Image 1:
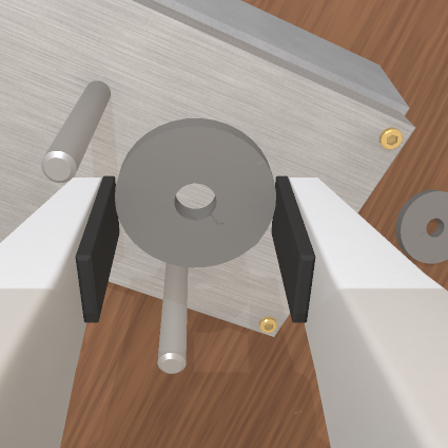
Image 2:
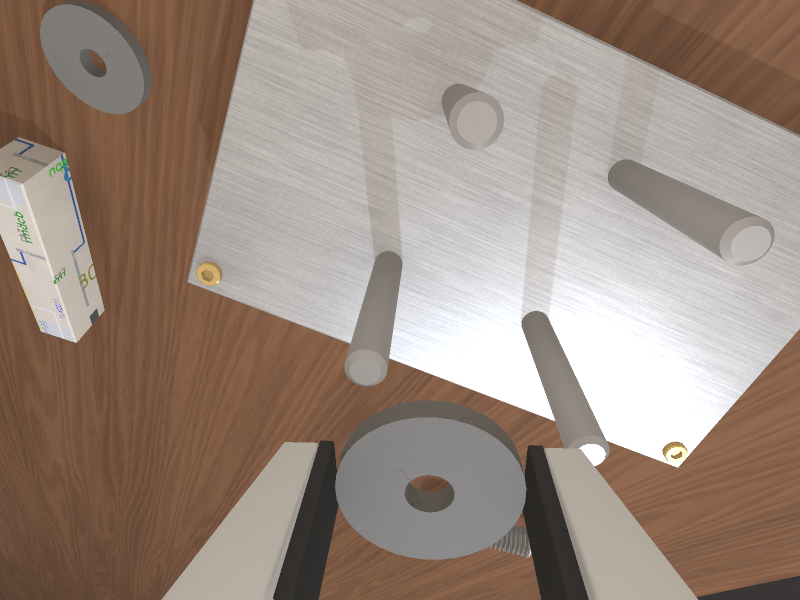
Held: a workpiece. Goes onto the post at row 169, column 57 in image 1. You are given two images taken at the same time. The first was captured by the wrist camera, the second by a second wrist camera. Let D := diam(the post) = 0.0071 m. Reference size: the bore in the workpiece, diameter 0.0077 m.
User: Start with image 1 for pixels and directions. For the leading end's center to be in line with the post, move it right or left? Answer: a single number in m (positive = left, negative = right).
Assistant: 0.0265
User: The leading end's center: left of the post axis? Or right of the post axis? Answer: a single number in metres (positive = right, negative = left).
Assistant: 0.0265
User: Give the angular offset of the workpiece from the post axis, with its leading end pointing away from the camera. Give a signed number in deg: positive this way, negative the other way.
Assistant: 0
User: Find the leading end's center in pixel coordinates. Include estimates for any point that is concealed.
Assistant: x=195, y=191
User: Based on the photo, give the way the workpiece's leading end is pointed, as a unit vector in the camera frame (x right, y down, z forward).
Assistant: [0.00, -0.48, 0.88]
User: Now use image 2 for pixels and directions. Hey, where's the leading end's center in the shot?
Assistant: x=429, y=473
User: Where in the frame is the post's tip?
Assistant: x=589, y=455
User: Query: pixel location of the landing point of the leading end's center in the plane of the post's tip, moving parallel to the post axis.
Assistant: x=429, y=445
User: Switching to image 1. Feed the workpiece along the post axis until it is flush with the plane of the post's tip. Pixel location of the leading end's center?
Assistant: x=195, y=175
